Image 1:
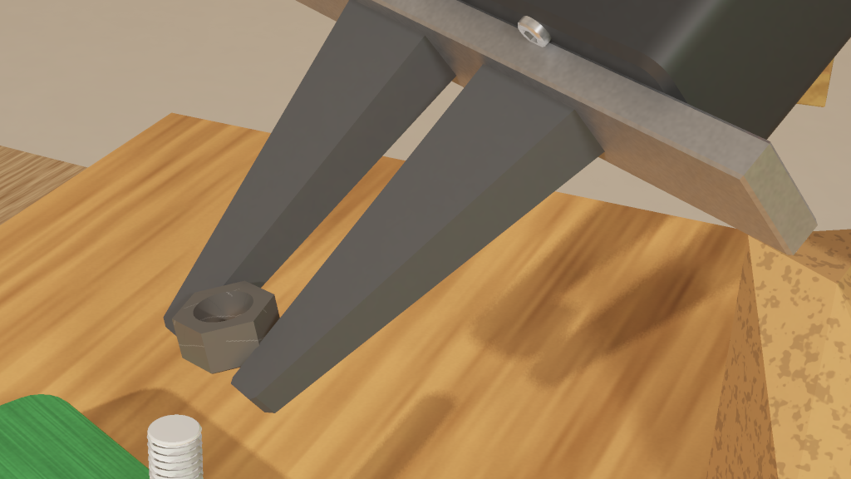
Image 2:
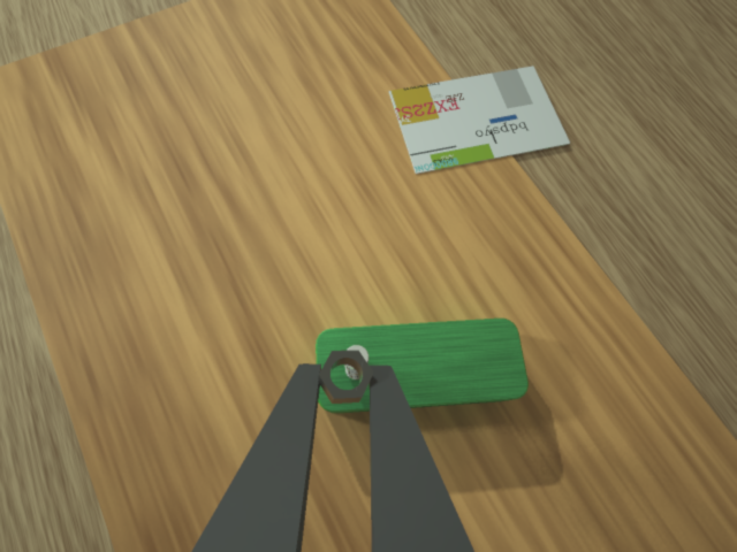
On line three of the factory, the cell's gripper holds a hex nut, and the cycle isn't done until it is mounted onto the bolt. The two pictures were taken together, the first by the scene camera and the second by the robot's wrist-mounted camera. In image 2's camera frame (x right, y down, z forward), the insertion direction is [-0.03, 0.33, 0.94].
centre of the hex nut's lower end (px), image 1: [233, 347]
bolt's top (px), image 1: [174, 428]
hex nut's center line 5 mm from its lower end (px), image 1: [226, 317]
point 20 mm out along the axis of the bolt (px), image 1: [168, 308]
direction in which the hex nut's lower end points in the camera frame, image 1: [0.16, 0.88, 0.45]
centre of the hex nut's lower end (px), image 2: [344, 380]
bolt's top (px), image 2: [356, 357]
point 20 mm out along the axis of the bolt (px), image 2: [357, 346]
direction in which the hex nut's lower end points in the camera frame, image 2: [-0.15, 0.47, 0.87]
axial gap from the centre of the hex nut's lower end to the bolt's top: 13 mm
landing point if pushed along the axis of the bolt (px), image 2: [344, 384]
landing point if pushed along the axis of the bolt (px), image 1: [235, 421]
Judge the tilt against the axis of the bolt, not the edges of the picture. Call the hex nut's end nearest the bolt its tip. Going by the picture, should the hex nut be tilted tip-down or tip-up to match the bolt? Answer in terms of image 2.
tip-up
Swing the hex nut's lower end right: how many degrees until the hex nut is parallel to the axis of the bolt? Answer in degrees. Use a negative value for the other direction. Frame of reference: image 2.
7
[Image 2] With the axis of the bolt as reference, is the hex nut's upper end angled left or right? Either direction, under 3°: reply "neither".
right
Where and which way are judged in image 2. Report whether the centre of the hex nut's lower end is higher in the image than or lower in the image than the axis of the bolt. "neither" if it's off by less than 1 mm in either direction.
lower
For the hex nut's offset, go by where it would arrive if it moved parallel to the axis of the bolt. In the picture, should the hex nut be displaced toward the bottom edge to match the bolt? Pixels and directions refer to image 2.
No
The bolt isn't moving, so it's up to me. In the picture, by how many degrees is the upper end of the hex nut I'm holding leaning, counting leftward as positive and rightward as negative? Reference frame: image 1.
11°
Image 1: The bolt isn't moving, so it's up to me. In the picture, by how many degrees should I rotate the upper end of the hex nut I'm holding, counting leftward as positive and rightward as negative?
-11°
